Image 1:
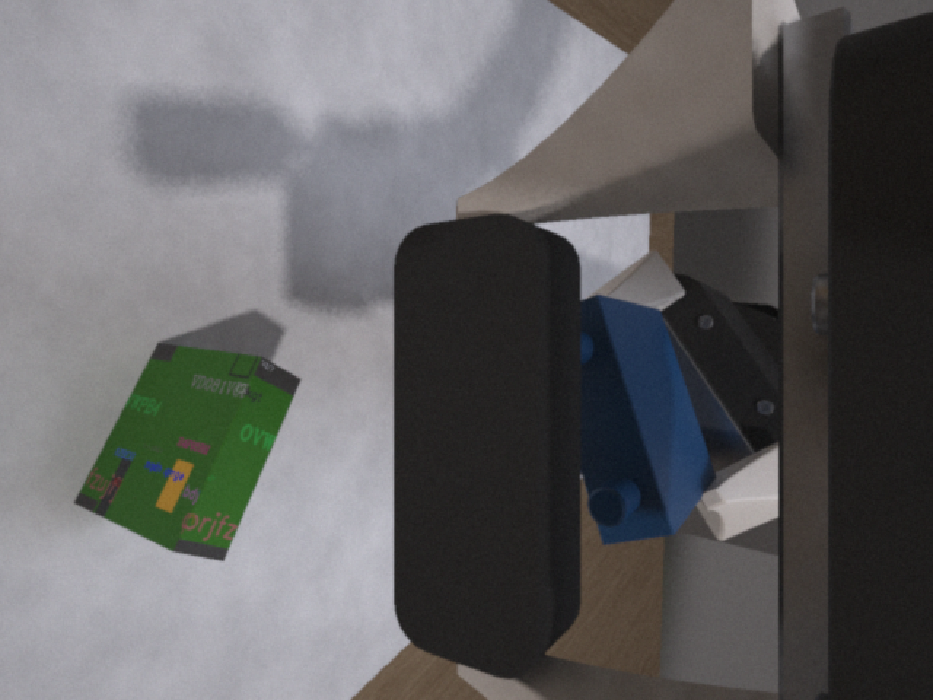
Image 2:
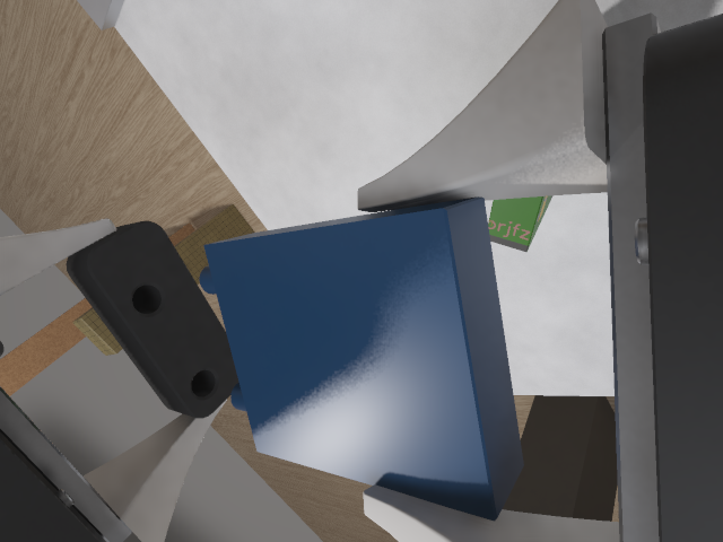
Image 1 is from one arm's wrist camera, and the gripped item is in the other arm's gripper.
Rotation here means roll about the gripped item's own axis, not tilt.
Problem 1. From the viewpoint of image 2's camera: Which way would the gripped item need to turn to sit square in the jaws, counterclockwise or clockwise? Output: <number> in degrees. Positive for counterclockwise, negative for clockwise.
-15
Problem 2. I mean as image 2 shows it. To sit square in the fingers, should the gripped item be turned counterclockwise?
No
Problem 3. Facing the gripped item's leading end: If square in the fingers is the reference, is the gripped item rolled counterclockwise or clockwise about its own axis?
Clockwise
